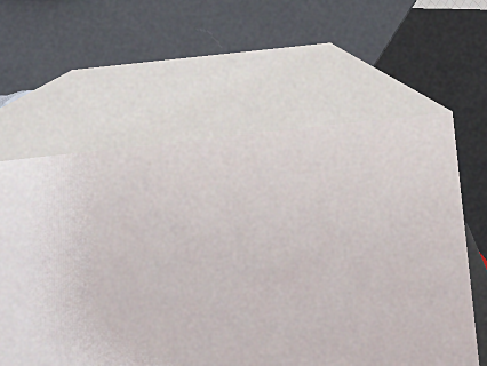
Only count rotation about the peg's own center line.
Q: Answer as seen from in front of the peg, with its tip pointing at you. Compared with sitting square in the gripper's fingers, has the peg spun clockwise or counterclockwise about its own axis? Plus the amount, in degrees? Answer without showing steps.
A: Clockwise, 4.6 degrees

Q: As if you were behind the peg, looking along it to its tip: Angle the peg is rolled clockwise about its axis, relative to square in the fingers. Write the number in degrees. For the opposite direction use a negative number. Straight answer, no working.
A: -4.6

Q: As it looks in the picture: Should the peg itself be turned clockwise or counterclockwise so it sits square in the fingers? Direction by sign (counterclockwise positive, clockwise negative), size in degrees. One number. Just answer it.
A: -4.6
